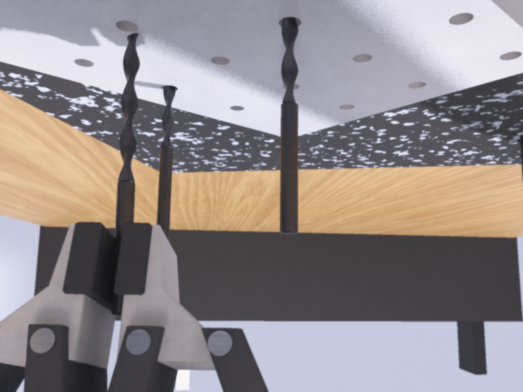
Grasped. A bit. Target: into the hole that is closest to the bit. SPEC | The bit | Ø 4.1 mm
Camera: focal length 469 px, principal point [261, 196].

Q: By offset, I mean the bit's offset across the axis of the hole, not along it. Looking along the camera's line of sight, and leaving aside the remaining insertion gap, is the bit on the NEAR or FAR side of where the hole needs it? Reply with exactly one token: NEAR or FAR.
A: FAR
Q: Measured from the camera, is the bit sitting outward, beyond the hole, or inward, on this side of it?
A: Outward
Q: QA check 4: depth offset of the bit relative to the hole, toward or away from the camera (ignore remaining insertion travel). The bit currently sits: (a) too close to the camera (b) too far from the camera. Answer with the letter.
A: b
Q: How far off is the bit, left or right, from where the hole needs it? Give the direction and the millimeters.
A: 1.4 mm right
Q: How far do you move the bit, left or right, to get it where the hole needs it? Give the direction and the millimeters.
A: 1.4 mm left
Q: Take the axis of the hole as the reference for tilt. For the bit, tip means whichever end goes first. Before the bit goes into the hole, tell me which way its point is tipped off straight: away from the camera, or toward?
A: Away
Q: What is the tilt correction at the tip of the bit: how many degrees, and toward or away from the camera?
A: 2° toward the camera
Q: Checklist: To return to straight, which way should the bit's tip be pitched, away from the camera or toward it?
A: The tip should be pitched 2° toward the camera.
